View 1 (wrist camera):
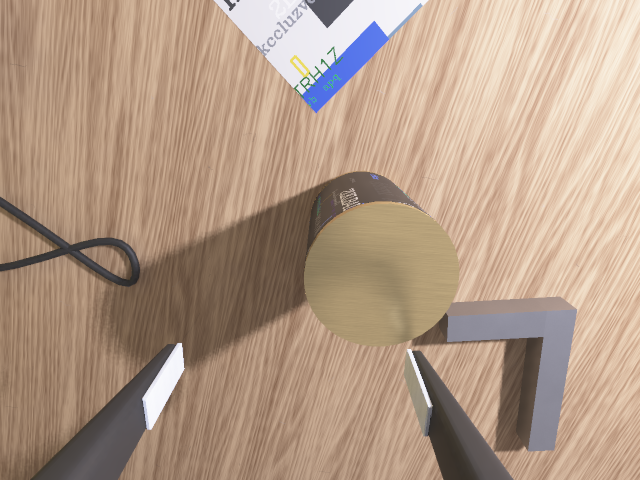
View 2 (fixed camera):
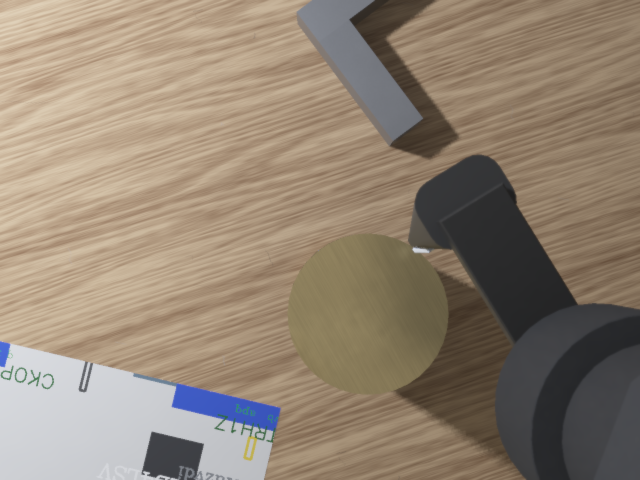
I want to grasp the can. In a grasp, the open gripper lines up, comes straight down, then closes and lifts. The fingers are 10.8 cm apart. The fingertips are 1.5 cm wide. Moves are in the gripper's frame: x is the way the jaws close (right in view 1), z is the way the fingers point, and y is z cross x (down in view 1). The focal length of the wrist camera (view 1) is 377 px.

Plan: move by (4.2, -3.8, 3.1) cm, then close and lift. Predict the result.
It's held firmly, and lifts cleanly.

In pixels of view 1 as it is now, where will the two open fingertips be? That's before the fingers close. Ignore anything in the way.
(275, 262) and (476, 267)

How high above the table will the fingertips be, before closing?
8.7 cm
